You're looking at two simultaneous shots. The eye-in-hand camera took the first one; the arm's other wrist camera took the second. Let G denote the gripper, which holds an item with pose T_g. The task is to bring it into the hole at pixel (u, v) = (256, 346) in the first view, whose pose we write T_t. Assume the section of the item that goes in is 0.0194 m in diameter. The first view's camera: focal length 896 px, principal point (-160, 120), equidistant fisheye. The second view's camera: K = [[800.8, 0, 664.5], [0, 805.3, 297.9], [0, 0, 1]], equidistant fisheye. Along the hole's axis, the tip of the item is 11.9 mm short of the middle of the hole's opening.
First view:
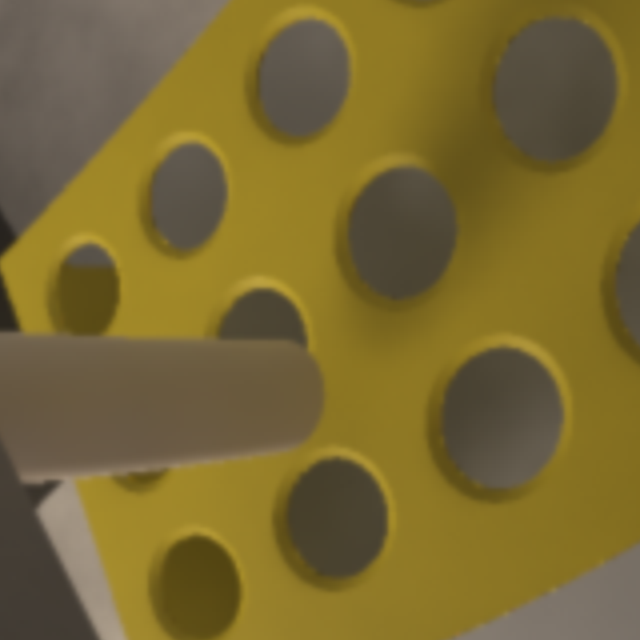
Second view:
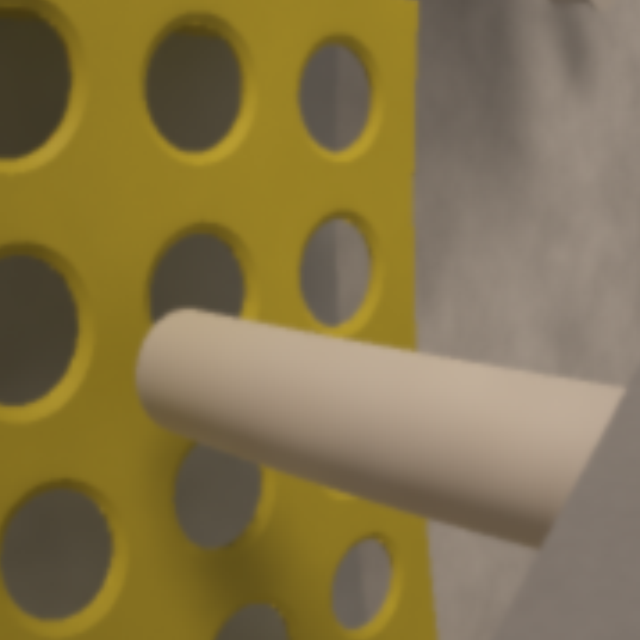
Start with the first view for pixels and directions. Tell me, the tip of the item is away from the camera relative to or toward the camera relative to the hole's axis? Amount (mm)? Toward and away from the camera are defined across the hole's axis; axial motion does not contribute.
14 mm toward
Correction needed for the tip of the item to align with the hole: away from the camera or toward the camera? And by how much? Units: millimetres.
14 mm away
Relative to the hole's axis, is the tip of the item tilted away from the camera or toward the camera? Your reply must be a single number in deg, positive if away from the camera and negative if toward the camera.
1
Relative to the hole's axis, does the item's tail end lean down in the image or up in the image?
up
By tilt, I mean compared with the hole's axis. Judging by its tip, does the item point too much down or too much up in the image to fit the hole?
down
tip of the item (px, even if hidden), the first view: (281, 395)
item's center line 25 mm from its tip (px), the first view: (189, 402)
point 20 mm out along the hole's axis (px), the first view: (189, 351)
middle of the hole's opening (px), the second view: (204, 298)
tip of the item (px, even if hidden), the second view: (181, 370)
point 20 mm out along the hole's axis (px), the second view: (274, 308)
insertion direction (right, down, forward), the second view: [-0.93, -0.08, 0.36]
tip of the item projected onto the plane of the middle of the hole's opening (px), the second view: (143, 359)
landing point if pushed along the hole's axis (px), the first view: (317, 390)
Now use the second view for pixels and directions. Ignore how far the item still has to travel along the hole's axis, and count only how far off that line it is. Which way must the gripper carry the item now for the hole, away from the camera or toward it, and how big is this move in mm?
Away from the camera, 11 mm.
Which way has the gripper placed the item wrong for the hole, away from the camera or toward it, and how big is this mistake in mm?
Toward the camera, 11 mm.
